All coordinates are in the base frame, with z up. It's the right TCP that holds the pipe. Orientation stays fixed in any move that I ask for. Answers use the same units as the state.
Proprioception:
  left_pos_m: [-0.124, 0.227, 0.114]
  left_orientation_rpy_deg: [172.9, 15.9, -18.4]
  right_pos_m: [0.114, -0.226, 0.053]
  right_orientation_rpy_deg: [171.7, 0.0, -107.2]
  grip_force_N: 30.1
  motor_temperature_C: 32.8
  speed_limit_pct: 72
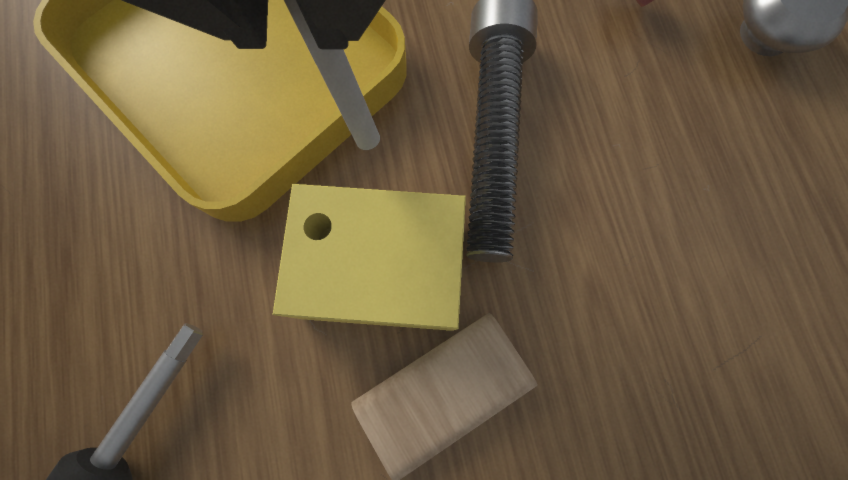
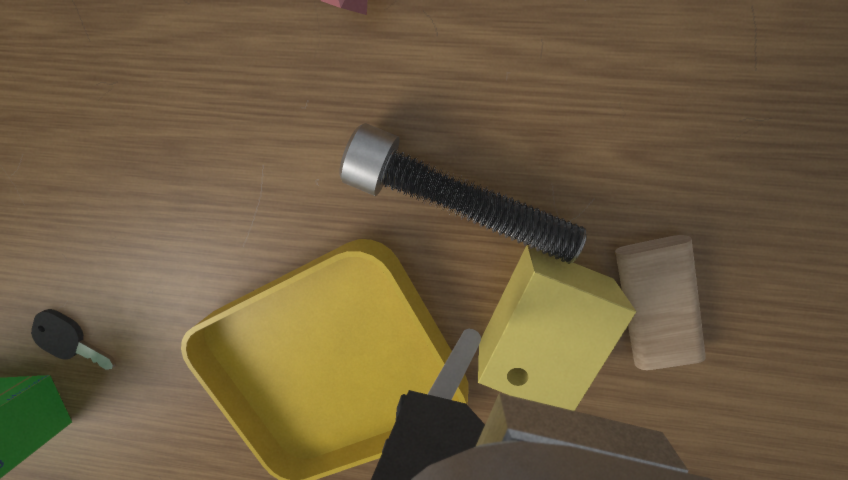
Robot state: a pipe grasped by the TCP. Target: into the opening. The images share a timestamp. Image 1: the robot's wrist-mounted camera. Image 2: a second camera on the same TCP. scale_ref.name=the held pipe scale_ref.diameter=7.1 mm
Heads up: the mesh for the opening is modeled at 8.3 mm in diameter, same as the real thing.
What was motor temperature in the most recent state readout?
32.8 C
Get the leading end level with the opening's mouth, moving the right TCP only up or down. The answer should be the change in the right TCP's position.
[0.000, 0.000, -0.008]
